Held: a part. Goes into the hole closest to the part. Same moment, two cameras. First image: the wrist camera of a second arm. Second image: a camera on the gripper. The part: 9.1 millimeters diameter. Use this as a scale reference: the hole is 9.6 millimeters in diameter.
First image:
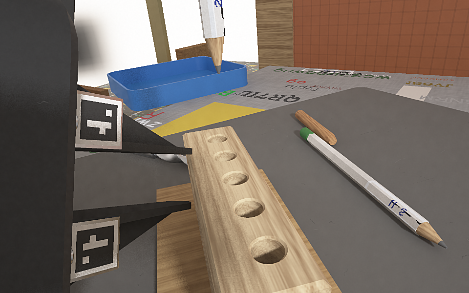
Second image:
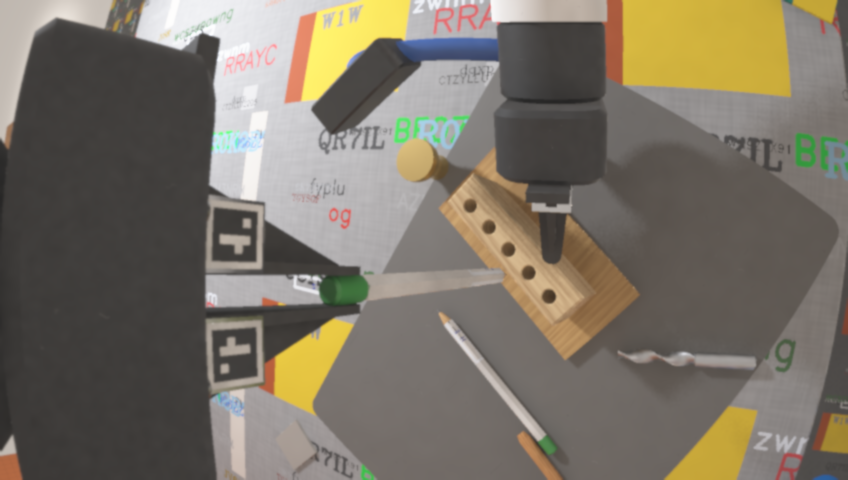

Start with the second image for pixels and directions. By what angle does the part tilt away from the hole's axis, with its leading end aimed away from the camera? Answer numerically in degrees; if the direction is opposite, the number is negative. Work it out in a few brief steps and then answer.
Leading end at (506, 274)
50 mm back along its center line: (470, 278)
If it were straight, that would be at (468, 278)
The difference has a component of 1.6 px nearer to the camera
At about 1.9 px/mm, that's 1.6 / 1.9 = 0.8 mm
Its tail end leans asin(0.8 / 50) = 1° that way, so its leading end points further from the camera
So: 1

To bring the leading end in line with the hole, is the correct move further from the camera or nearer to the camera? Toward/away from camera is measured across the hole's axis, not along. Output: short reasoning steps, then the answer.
The second image: leading end at (506, 274), hole at (528, 272)
The first image: leading end at (218, 74), hole at (225, 155)
Let g be the gap along the axis, d the offset away from the second image's camera, and s the offset downward in the second image
s ≈ -0.3 mm
In the second image it looks 13.0 mm out along the axis: 0.31 g + 0.95 d = 13.0
In the first image it looks 32.7 mm out along the axis: 0.89 g - 0.21 d + 0.4 s = 32.7
Solving: g = 37.2 mm, d = 1.5 mm
So: Nearer
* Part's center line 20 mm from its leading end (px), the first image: (212, 20)
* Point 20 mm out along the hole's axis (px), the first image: (220, 114)
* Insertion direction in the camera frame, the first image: [0.08, 0.90, 0.43]
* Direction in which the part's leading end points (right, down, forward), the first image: [0.10, 0.90, 0.42]
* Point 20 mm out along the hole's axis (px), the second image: (518, 273)
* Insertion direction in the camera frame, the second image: [0.51, 0.02, 0.86]
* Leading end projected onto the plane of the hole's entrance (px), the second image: (526, 272)
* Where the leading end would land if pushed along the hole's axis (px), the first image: (227, 156)
